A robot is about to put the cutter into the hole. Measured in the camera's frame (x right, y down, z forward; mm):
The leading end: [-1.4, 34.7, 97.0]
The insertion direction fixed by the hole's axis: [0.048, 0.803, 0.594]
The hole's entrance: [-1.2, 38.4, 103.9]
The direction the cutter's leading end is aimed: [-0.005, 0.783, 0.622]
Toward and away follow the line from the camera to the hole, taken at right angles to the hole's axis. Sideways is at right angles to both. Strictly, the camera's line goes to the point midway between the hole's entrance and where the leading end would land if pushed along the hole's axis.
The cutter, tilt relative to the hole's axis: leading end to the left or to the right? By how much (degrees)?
3° left

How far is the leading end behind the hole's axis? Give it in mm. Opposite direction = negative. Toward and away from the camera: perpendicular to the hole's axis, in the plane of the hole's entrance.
-3.4

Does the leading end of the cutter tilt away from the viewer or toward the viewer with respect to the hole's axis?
away
